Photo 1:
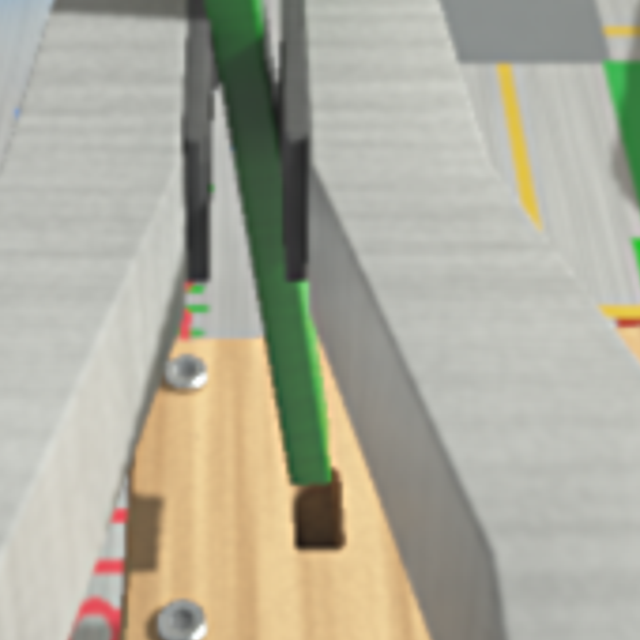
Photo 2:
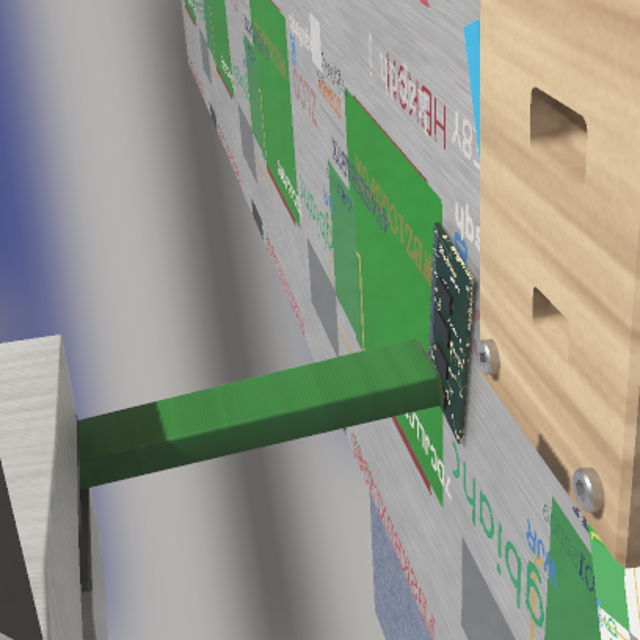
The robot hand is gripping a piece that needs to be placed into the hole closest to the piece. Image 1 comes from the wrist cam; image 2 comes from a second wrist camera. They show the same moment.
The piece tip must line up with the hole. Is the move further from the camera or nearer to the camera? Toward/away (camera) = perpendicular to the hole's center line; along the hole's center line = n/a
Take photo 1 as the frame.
further
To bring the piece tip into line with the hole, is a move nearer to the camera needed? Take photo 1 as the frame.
no
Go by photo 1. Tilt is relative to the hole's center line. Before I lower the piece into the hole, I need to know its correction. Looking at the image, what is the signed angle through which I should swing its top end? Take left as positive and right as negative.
-7°
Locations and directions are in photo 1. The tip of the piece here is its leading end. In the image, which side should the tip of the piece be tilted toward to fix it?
Left
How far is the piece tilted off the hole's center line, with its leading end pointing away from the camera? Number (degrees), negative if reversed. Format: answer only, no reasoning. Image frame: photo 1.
0
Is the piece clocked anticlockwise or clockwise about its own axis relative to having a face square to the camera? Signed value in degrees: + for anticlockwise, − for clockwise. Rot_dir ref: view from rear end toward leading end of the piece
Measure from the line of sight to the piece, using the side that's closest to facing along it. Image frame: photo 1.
-6
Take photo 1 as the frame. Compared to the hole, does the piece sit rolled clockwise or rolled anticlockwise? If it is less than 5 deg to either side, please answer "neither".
neither
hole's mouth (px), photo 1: (317, 508)
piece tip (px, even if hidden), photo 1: (309, 450)
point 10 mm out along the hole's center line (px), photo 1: (319, 436)
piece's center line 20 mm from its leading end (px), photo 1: (282, 285)
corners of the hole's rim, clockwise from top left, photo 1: (290, 468), (340, 466), (346, 550), (294, 552)
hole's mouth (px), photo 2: (550, 323)
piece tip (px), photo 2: (431, 370)
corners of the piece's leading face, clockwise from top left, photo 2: (419, 341), (440, 376), (444, 399), (423, 364)
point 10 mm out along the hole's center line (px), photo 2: (450, 337)
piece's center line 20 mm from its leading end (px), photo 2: (235, 416)
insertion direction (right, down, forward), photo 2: [0.99, -0.15, -0.08]
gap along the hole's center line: 13 mm
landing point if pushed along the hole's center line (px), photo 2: (565, 350)
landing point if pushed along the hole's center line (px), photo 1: (307, 546)
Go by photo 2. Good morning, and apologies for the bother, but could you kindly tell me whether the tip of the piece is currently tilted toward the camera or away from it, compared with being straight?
Toward
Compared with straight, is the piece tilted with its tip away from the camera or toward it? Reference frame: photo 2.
It's tilted with its tip toward the camera.
